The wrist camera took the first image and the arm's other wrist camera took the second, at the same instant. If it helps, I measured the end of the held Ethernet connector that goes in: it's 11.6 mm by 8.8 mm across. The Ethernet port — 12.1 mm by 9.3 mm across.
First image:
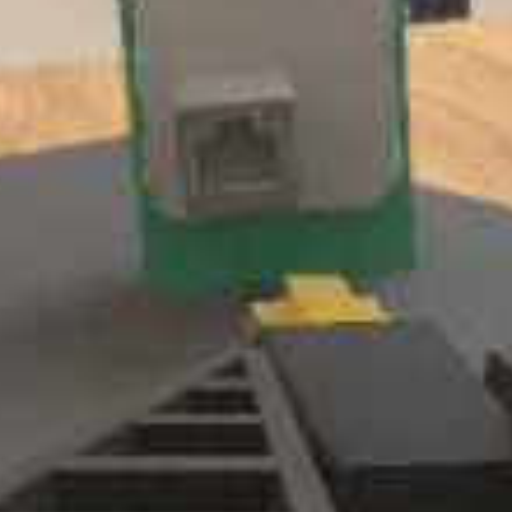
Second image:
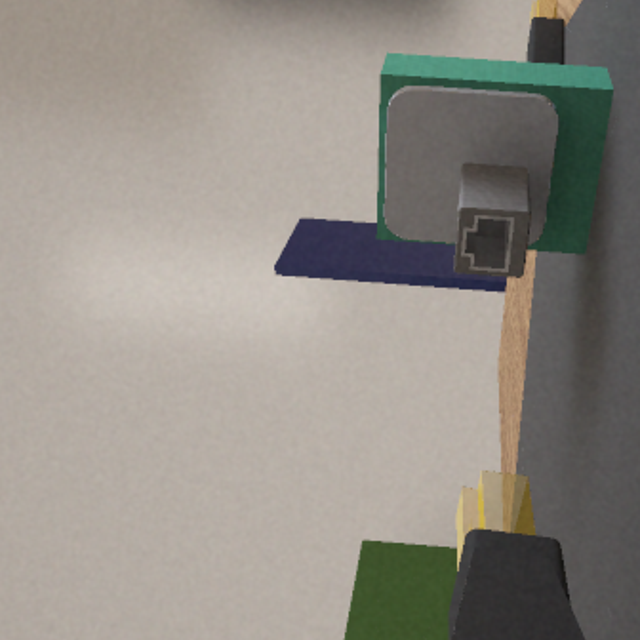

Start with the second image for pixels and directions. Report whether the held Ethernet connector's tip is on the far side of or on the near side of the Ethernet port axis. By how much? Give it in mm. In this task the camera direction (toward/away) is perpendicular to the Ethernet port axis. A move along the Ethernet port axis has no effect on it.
3.2 mm to the near side

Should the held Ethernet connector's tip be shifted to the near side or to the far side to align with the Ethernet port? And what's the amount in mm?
3.2 mm to the far side

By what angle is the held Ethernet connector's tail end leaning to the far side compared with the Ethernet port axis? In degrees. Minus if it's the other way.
-6

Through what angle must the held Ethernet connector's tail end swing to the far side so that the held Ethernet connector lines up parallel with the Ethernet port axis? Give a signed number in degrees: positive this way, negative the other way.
6

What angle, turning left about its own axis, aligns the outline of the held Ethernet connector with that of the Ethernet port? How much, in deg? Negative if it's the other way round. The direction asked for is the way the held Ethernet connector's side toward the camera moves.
5

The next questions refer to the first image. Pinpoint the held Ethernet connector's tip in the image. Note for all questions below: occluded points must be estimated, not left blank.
(311, 333)

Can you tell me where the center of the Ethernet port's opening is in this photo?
(238, 159)

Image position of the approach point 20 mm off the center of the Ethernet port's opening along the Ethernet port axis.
(244, 187)

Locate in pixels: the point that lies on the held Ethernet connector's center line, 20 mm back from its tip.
(355, 408)

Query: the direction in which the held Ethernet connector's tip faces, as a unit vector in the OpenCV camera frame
[-0.10, -0.36, 0.93]

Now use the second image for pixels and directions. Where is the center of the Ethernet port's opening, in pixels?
(491, 244)

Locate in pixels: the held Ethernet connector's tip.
(497, 504)

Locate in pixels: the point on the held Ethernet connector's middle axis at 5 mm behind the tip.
(498, 527)

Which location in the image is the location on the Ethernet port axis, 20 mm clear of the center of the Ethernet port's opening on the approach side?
(491, 289)

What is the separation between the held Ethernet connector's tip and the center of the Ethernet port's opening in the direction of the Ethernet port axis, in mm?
85.4

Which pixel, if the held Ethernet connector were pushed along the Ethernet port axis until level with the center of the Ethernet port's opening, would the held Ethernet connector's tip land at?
(496, 231)

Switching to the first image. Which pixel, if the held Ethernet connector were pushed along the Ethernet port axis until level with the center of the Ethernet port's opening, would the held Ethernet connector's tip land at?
(262, 161)

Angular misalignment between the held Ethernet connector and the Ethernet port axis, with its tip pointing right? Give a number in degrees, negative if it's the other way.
-6

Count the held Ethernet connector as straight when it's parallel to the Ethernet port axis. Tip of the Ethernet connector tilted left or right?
Left
